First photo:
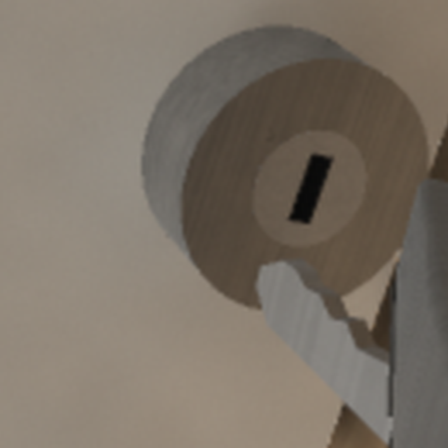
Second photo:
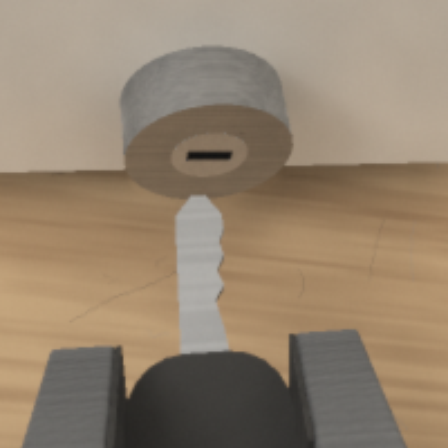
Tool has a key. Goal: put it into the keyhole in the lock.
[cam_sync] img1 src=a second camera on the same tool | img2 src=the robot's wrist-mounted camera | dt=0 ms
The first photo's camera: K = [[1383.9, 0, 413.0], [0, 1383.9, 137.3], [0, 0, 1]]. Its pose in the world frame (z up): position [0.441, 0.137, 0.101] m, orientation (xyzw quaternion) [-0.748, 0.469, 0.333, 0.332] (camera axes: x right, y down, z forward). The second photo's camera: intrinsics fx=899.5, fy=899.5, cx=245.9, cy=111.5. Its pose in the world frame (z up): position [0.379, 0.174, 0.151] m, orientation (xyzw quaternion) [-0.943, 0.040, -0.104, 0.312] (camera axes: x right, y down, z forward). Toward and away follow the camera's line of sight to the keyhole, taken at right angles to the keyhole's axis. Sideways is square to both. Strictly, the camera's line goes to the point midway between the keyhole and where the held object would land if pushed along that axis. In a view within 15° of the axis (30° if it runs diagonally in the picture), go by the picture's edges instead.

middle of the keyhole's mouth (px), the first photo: (310,189)
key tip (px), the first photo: (267,275)
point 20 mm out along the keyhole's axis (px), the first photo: (402,270)
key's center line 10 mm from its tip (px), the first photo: (325,330)
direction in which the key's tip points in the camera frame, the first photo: [-0.57, -0.40, 0.72]
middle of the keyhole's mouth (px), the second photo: (209,155)
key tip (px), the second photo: (198,198)
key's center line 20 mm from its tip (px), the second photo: (205,333)
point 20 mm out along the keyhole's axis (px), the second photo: (224,264)
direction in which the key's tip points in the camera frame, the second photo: [-0.07, -0.88, 0.48]
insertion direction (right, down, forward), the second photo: [-0.14, -0.80, 0.58]
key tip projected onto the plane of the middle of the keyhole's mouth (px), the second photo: (188,121)
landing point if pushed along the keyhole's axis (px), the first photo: (212,216)

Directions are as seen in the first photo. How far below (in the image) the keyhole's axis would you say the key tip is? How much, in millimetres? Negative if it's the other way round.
9

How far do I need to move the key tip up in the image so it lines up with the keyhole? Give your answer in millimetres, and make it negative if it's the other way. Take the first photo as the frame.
9

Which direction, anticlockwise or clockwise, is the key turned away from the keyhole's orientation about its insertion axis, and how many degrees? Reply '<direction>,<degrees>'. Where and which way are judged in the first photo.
anticlockwise,9

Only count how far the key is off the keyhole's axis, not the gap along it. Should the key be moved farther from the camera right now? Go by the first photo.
Yes

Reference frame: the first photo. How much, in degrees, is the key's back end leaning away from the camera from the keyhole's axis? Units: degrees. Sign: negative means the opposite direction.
8
